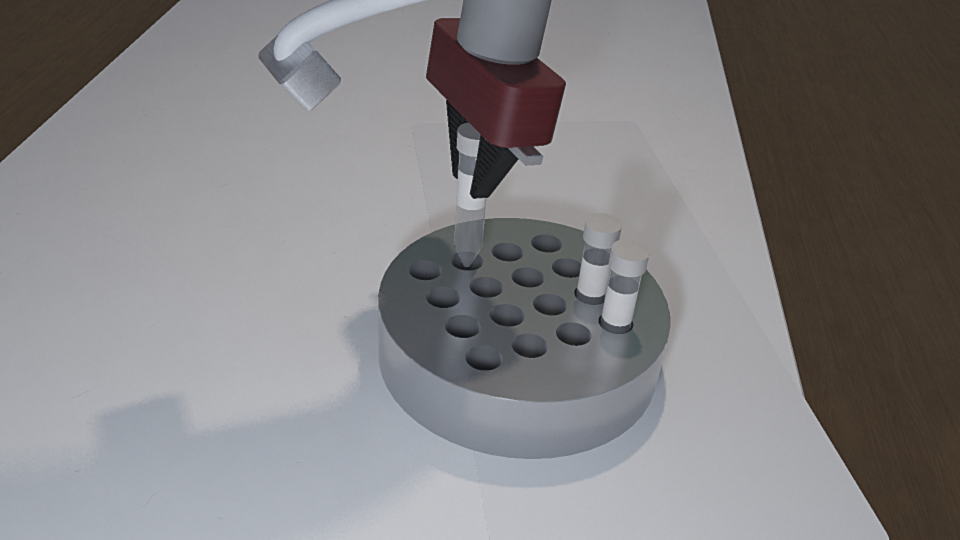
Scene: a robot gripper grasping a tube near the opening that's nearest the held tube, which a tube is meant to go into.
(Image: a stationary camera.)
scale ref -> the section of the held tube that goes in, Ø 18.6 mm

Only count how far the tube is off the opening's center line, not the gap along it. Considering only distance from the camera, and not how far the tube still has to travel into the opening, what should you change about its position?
Move it farther from the camera
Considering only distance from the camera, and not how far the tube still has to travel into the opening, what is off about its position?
It is too close to the camera
